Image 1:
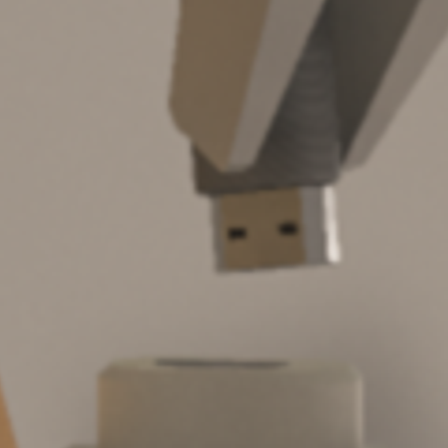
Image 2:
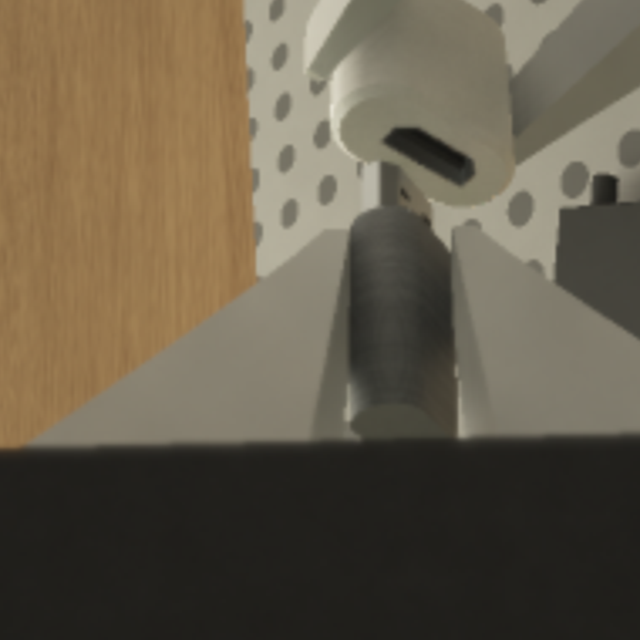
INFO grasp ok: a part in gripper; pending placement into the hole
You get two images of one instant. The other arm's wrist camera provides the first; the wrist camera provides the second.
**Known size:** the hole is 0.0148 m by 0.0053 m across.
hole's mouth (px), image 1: [221, 364]
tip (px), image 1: [273, 269]
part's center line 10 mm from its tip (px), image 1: [266, 180]
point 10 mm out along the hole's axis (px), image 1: [222, 276]
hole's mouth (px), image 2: [433, 153]
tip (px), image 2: [401, 188]
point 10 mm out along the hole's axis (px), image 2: [433, 202]
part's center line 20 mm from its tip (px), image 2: [402, 309]
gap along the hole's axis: 11 mm
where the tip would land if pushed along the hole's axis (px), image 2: [401, 136]
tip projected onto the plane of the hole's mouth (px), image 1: [272, 364]
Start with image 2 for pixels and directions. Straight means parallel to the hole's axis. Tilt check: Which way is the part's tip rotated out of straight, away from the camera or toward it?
The tip is rotated 7° toward the camera.
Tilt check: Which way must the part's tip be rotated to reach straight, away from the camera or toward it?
The tip must be rotated 7° away from the camera.
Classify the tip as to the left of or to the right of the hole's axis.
left
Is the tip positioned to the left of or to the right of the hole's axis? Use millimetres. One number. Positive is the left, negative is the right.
5
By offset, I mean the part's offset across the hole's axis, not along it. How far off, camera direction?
3 mm too close to the camera.
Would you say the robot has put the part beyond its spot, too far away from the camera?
No
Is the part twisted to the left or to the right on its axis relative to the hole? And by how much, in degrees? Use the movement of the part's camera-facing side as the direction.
24° right
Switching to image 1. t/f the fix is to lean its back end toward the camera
true
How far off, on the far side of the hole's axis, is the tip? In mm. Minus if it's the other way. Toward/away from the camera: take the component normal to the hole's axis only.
0
